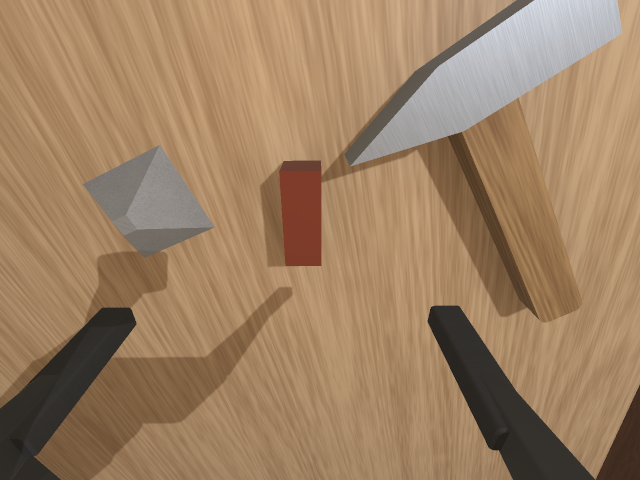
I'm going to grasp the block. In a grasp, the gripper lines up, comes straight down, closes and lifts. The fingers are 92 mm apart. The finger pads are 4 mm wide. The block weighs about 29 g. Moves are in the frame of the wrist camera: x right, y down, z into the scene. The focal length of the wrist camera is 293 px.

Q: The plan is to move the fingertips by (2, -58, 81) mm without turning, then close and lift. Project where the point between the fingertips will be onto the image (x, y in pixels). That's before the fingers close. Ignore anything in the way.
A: (303, 182)

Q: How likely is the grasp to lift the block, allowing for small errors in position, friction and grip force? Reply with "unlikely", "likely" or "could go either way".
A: likely
